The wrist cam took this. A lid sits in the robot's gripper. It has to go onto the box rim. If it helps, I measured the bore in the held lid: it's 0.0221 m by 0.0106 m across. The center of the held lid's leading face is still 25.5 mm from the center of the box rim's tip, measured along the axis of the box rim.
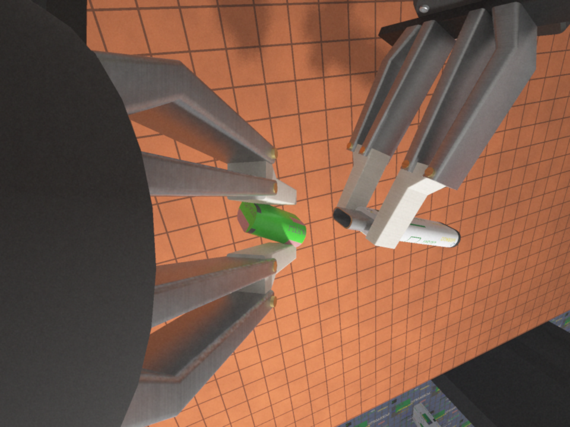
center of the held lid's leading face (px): (294, 230)
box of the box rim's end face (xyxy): [332, 206, 352, 228]
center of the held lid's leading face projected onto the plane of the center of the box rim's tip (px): (326, 234)
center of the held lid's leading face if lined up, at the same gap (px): (308, 211)
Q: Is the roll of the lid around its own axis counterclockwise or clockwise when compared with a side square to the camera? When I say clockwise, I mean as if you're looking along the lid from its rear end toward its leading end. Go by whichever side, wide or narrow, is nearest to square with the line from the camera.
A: clockwise
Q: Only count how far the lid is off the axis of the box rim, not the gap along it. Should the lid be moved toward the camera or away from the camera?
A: toward the camera
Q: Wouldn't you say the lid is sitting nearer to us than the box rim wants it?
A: No
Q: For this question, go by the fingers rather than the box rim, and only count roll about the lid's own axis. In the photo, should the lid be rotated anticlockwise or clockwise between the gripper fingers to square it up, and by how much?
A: It should be rotated 26.6° anticlockwise between the fingers.
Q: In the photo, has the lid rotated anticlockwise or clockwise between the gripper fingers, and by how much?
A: It has rotated 26.6° clockwise between the fingers.
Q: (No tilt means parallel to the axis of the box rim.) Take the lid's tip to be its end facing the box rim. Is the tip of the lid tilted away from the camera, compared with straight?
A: Yes
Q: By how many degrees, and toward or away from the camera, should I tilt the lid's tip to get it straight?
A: 3.9 degrees, toward the camera.
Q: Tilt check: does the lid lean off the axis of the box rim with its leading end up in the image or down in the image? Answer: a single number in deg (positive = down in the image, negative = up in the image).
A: 9.8
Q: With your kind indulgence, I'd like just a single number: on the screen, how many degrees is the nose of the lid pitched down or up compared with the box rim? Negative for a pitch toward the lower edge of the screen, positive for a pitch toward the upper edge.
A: -9.8°
